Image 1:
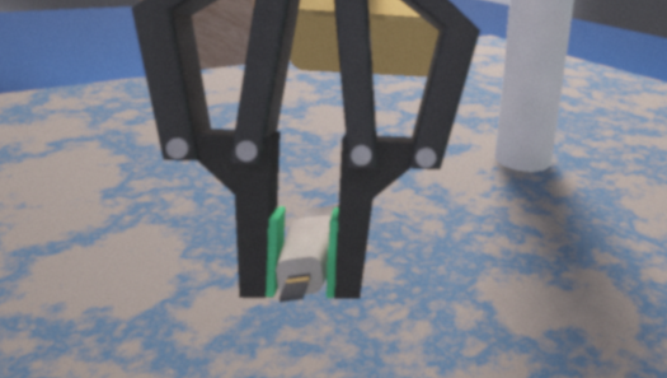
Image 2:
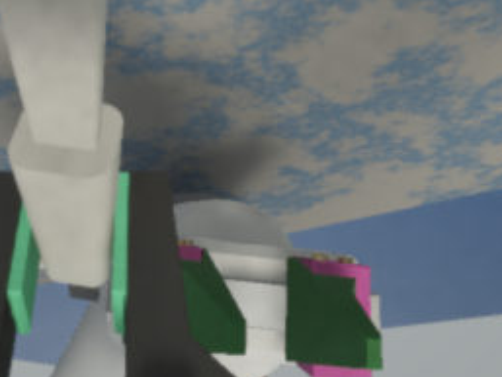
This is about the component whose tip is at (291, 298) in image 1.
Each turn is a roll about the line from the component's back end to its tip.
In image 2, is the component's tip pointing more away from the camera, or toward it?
Away
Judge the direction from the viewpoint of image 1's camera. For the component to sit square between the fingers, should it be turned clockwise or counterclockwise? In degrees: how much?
Clockwise, 9°
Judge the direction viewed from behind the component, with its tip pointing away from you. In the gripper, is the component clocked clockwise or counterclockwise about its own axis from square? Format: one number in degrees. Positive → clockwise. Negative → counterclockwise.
9
